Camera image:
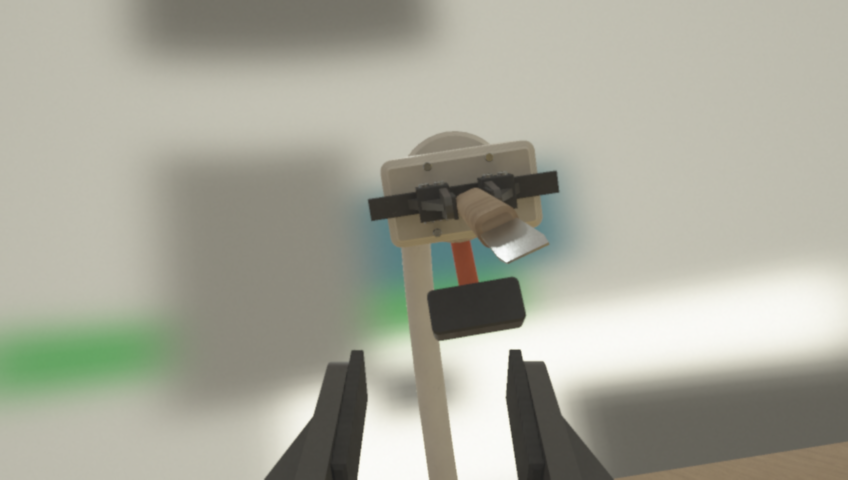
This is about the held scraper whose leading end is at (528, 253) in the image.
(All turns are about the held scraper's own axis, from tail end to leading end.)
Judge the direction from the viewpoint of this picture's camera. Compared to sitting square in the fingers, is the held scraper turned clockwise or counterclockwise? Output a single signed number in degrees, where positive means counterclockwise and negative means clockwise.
17
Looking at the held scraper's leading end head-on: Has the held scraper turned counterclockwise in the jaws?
Yes
